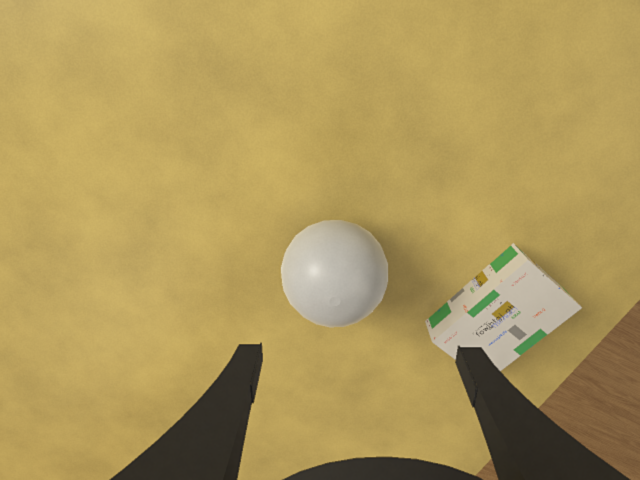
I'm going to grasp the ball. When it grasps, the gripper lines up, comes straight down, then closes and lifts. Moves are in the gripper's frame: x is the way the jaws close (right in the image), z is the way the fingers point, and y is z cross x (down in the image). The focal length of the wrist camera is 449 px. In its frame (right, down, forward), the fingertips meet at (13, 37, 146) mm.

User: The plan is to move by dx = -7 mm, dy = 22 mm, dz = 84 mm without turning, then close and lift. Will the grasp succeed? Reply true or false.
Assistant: true

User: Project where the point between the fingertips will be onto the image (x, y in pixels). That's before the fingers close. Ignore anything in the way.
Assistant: (335, 282)

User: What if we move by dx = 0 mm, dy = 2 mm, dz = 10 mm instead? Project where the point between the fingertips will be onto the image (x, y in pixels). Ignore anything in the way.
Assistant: (357, 339)
